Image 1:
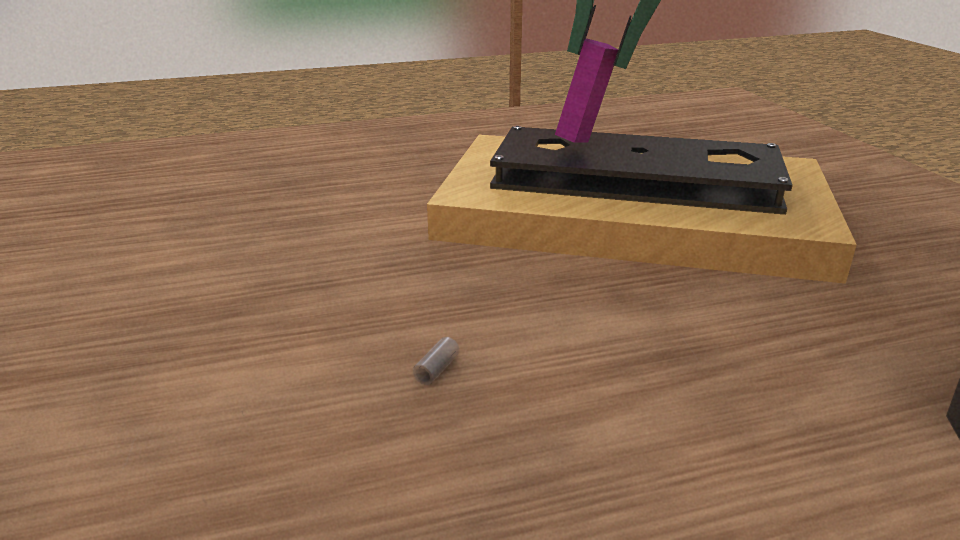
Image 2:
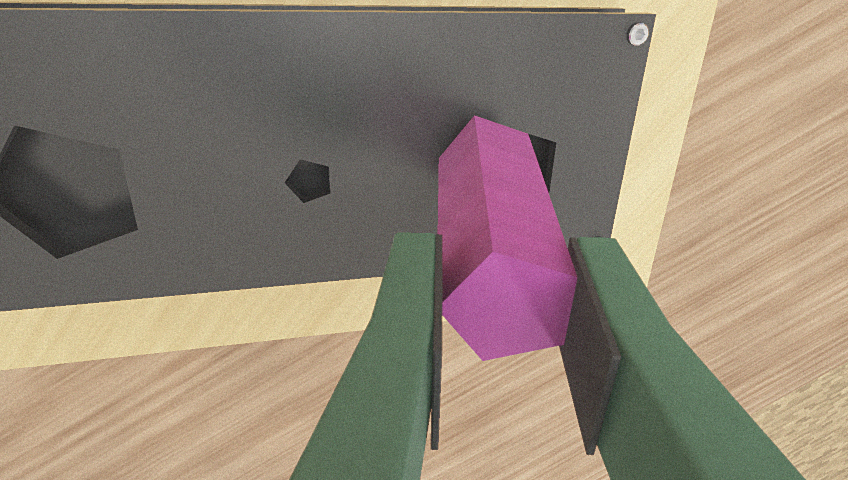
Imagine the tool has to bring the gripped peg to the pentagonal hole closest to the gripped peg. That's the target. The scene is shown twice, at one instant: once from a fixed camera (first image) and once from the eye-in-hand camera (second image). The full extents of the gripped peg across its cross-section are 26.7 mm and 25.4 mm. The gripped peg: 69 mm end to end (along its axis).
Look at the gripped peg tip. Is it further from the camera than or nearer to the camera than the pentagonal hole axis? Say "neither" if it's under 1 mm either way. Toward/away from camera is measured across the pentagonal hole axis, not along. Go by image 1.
nearer
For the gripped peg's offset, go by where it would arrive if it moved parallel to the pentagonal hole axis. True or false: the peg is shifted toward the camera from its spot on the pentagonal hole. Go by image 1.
True
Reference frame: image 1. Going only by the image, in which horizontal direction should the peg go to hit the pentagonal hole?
Leftward
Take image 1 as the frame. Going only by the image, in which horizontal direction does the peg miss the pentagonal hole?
Rightward
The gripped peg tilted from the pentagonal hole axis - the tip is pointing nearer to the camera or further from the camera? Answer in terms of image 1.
nearer
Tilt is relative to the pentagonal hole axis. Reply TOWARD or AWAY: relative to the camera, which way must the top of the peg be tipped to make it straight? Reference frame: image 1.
TOWARD
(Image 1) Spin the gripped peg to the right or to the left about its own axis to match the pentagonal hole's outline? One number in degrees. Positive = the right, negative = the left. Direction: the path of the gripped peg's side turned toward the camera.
-1
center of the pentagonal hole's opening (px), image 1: (552, 143)
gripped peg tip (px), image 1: (570, 136)
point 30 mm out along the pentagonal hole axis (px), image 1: (553, 105)
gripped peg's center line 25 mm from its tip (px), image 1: (580, 104)
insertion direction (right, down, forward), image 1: [0.00, 0.87, 0.49]
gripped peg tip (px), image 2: (486, 159)
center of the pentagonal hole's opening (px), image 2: (518, 169)
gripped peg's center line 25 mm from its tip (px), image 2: (492, 199)
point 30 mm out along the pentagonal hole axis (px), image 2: (558, 207)
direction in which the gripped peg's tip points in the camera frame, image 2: [0.03, -0.54, 0.84]
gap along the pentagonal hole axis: 9.2 mm
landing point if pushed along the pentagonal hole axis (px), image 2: (477, 149)
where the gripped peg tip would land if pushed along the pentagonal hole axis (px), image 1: (569, 148)
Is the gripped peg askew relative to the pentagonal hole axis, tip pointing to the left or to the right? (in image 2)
right
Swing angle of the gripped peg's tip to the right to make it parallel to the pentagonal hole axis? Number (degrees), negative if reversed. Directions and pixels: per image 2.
-14
